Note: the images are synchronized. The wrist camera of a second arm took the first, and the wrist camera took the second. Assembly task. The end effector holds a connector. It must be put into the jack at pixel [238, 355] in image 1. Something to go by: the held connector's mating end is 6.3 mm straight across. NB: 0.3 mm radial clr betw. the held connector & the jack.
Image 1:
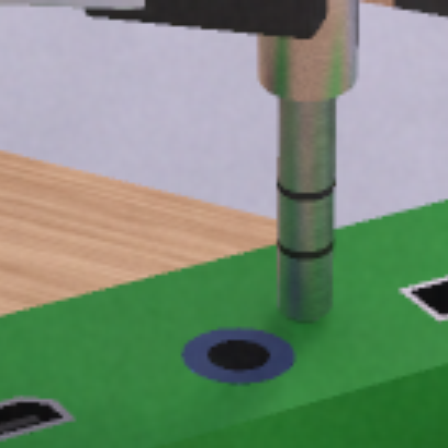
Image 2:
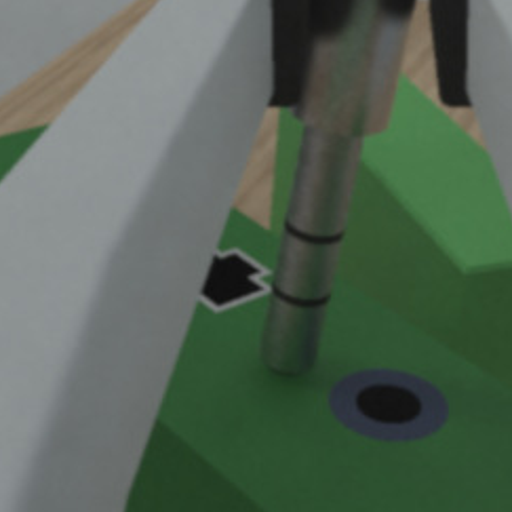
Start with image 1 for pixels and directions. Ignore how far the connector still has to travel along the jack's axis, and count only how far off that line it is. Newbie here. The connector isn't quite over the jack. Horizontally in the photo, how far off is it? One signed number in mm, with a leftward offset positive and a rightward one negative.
-7.3 mm
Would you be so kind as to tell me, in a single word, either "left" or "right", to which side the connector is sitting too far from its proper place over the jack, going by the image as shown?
right
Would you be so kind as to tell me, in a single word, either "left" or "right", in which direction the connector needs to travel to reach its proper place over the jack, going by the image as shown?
left
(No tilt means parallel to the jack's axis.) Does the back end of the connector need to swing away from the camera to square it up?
Yes
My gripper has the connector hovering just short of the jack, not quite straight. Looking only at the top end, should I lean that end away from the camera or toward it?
Away from the camera.
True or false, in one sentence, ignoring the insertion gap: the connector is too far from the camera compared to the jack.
True, it is too far from the camera.
